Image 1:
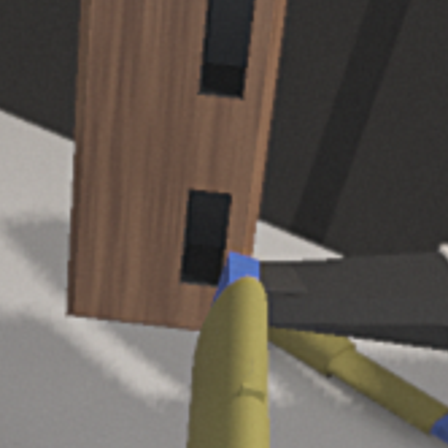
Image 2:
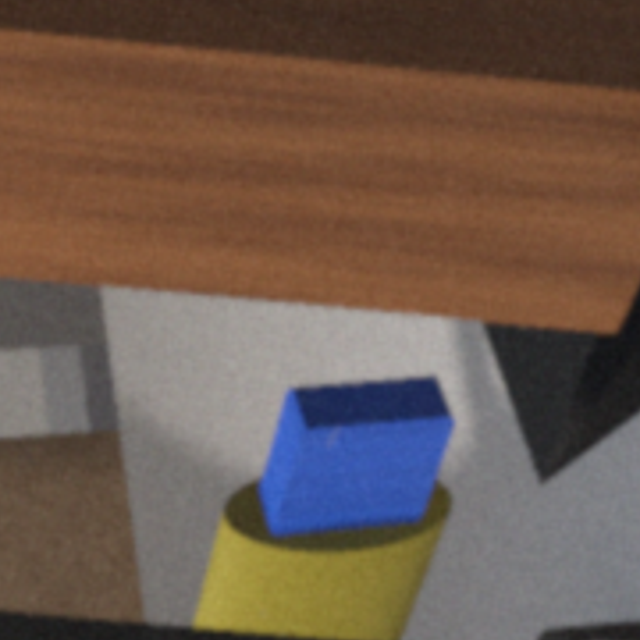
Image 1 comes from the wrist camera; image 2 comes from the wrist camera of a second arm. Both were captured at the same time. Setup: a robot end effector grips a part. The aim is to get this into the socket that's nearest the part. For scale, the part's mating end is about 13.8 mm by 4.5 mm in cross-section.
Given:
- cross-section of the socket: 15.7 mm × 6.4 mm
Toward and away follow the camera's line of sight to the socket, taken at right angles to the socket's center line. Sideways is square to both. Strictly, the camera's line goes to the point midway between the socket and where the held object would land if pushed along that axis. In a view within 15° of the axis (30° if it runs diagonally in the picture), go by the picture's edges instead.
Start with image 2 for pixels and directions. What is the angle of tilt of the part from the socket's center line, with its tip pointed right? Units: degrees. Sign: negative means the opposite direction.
-1
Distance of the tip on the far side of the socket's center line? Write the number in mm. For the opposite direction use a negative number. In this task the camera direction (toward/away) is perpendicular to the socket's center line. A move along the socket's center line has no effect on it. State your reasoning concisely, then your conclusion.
Image 2: tip at (372, 402), socket at (381, 246)
Image 1: tip at (230, 293), socket at (205, 239)
Let g be the gap along the axis, d the offset away from image 2's camera, and s the offset to the right in image 2
s ≈ 3.5 mm
In image 2 it looks 12.5 mm out along the axis: 0.67 g - 0.75 d + 0.01 s = 12.5
In image 1 it looks 5.0 mm across the axis (right is positive): -0.91 d + 0.41 s = 5.0
Solving: g = 14.2 mm, d = -3.9 mm
So: -3.9
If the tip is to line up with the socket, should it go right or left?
Left
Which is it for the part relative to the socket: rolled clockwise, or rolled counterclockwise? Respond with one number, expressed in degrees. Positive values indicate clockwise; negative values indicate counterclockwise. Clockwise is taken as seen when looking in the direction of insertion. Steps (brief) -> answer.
Across its tip, its midline runs from (298, 408) to (444, 395)
Matched to the socket, that would run from (296, 395) to (448, 408)
So it's rolled about 11° clockwise
So: +11
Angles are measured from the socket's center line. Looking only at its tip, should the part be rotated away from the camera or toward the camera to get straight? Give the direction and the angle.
Toward the camera, 2°
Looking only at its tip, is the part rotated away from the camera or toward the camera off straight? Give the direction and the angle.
Away from the camera, 2°
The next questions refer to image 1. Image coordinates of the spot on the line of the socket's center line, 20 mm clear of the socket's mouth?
(196, 295)
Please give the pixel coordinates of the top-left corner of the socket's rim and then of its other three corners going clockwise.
(189, 190), (230, 195), (219, 286), (180, 281)
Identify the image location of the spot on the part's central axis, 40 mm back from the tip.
(226, 438)
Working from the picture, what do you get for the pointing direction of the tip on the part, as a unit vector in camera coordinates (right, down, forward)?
[0.04, -0.56, 0.83]
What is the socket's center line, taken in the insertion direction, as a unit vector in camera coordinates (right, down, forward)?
[0.08, -0.54, 0.84]
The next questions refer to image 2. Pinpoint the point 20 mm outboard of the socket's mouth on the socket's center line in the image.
(332, 389)
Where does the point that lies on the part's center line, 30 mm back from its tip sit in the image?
(309, 598)
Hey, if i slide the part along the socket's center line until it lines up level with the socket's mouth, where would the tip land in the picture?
(410, 297)
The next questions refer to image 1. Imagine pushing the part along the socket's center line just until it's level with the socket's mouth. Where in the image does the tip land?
(234, 253)
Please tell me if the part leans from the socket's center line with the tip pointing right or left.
Left
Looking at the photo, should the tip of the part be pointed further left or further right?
It should be pointed further right.
